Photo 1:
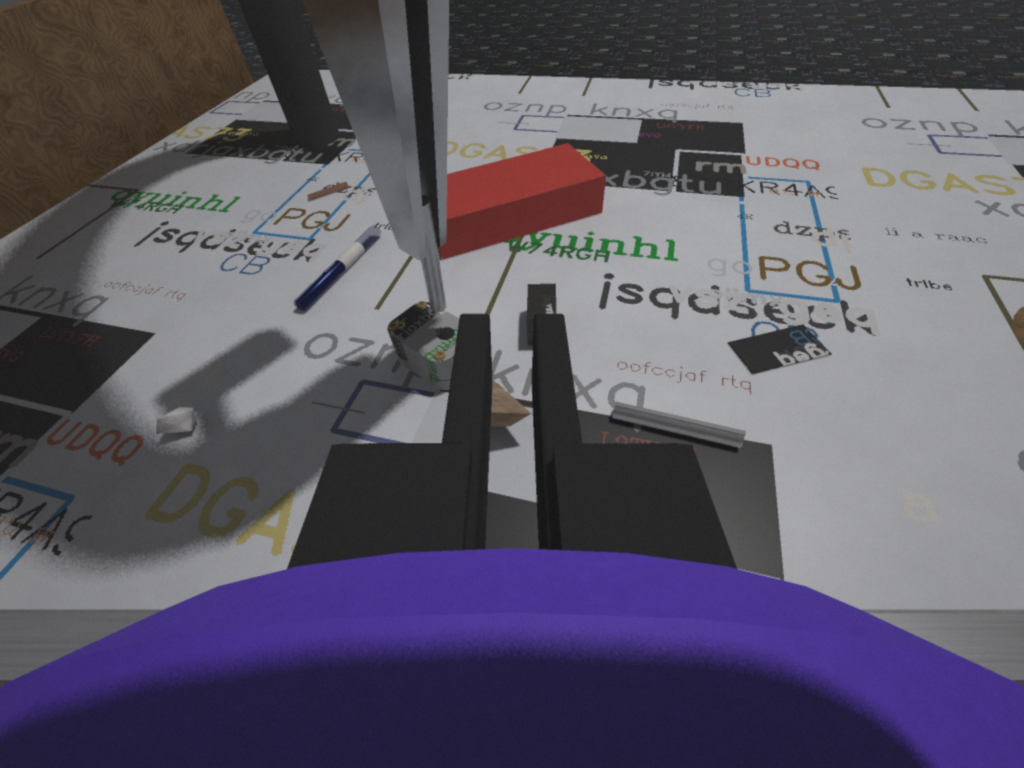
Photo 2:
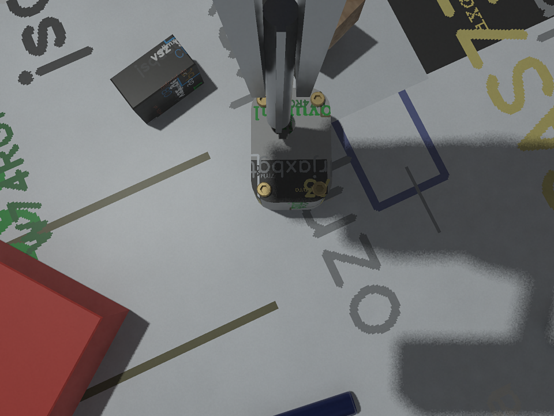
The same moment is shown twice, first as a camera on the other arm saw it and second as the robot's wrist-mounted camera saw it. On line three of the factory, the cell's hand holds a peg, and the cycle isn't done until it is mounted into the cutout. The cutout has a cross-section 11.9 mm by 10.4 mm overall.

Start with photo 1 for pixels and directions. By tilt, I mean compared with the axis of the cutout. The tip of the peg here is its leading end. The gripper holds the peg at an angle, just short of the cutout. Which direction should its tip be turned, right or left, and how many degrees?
Right, 2 degrees
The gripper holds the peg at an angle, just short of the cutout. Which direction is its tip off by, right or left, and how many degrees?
Left, 2 degrees
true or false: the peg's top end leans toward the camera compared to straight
true
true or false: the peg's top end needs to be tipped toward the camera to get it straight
false
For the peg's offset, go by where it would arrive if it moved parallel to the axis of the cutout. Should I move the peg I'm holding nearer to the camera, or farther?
I should move it nearer.
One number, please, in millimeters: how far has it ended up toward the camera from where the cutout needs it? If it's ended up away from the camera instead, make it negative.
-4 mm
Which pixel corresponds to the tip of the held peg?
(438, 306)
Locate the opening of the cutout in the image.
(445, 333)
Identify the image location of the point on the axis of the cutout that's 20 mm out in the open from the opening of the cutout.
(439, 306)
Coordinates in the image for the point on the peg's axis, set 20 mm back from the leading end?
(433, 278)
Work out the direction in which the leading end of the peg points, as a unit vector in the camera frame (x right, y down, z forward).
[0.00, 0.57, 0.82]
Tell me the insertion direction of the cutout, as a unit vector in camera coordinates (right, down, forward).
[0.06, 0.63, 0.77]
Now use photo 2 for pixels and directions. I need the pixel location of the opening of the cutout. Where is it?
(283, 123)
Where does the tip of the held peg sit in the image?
(278, 118)
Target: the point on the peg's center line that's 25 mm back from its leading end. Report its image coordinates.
(279, 87)
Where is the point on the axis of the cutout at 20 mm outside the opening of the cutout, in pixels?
(283, 107)
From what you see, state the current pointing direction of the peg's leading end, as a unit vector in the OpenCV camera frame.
[-0.01, 0.22, 0.98]
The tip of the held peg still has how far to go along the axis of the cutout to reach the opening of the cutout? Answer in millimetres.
17 mm
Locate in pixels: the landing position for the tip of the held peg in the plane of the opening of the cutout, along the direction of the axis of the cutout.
(278, 131)
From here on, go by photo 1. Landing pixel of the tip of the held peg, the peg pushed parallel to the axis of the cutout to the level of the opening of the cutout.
(443, 328)
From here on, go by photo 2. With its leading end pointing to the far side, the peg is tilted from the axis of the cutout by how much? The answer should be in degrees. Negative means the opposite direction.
-5
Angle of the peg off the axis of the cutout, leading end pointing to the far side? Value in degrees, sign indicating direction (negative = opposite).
-5
